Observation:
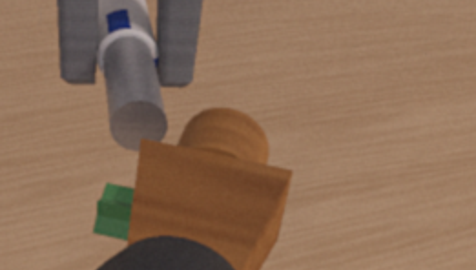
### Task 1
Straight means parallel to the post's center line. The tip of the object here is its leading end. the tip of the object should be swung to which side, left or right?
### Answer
left
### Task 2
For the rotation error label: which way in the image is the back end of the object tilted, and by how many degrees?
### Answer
Left, 18°
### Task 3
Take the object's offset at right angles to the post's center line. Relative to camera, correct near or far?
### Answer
Near
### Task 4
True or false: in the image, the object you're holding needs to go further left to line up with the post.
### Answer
True
